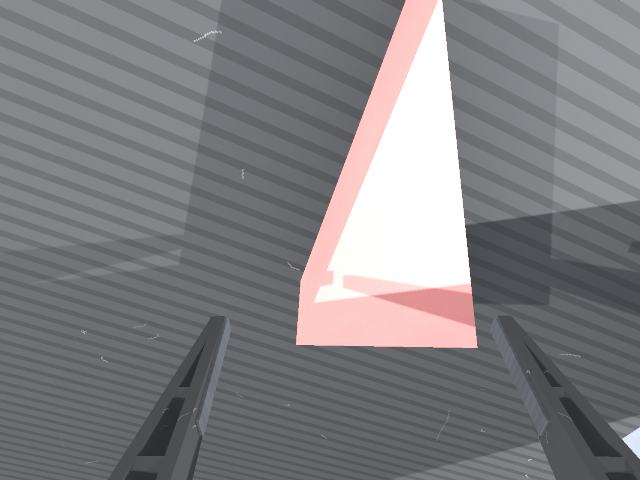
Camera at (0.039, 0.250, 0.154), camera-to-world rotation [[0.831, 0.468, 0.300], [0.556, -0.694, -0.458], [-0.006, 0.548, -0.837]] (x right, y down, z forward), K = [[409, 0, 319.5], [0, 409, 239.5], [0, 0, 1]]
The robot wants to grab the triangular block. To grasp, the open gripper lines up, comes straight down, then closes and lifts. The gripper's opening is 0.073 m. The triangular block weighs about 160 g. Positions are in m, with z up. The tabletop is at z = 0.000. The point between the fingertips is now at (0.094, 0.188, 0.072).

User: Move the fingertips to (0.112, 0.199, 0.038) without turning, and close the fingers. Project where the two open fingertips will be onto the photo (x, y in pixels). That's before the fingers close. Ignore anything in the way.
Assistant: (308, 258) and (518, 257)

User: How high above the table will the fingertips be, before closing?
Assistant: 0.038 m

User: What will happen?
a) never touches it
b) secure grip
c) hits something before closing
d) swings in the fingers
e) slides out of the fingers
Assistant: b

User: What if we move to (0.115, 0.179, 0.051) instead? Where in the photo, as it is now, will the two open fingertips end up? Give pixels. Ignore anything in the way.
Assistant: (282, 322) and (493, 322)

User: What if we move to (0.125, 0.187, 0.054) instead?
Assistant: (321, 326) and (536, 326)
